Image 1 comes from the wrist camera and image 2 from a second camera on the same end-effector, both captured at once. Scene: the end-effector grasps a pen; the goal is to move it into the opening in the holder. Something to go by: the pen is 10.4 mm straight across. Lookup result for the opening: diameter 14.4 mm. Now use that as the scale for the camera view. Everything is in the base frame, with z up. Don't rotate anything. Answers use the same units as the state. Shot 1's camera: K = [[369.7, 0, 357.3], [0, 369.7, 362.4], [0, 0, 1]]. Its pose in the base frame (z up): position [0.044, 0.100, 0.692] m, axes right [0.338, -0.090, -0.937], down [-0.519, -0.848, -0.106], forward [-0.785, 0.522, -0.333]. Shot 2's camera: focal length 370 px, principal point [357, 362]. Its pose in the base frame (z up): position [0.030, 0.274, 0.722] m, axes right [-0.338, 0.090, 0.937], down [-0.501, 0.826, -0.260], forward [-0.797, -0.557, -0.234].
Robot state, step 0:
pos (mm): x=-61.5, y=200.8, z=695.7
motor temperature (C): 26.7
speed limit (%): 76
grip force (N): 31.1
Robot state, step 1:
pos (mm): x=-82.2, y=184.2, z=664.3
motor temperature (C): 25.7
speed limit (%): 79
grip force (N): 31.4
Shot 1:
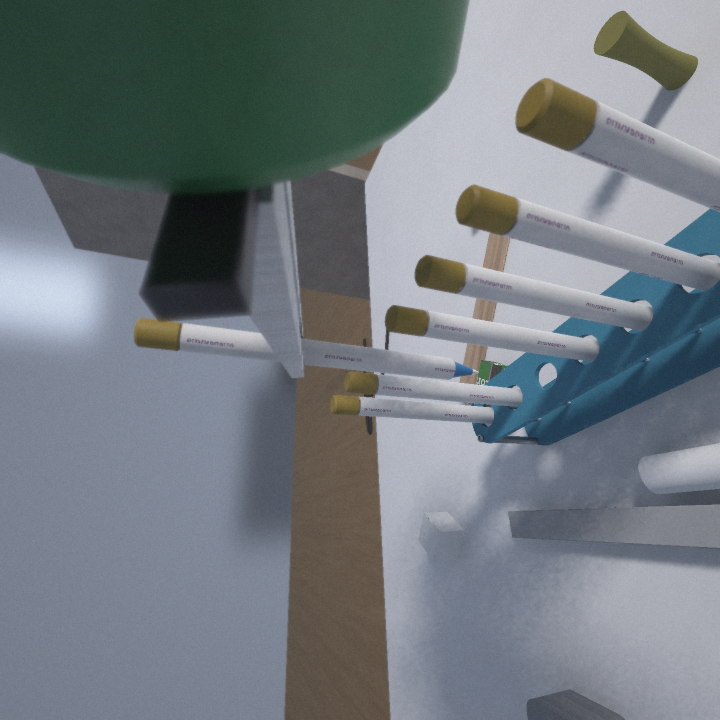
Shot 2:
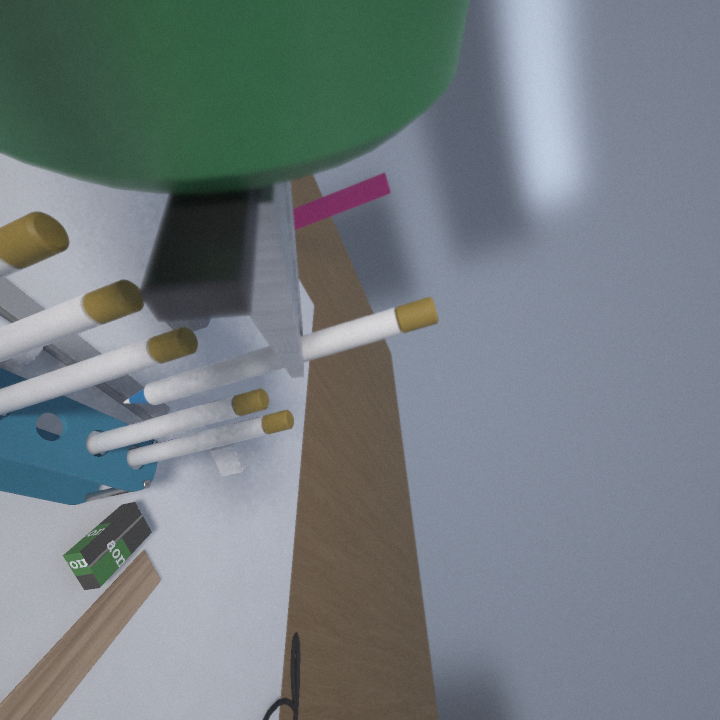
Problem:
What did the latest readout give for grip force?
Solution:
31.4 N

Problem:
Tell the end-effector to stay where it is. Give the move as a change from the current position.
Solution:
x=0.0, y=0.0, z=0.0

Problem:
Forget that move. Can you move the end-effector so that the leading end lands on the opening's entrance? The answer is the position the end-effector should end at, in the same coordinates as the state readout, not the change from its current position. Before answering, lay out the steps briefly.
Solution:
Now at x=-82.2, y=184.2, z=664.3
Move by x=1.0, y=2.1, z=-42.3
x: -82.2 + 1.0 = -81.2
y: 184.2 + 2.1 = 186.3
z: 664.3 - 42.3 = 622.0
Answer: x=-81.2, y=186.3, z=622.0
